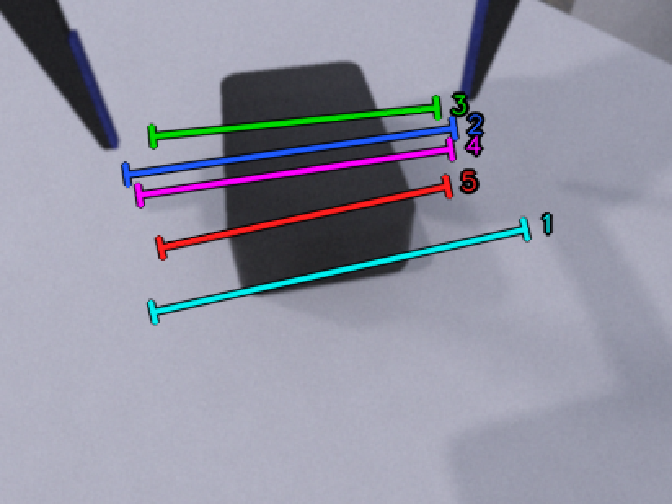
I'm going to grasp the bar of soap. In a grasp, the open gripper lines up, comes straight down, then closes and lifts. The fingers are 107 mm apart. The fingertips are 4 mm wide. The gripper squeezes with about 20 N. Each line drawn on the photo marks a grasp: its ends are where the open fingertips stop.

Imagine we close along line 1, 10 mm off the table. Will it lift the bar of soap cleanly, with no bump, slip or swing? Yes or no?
No
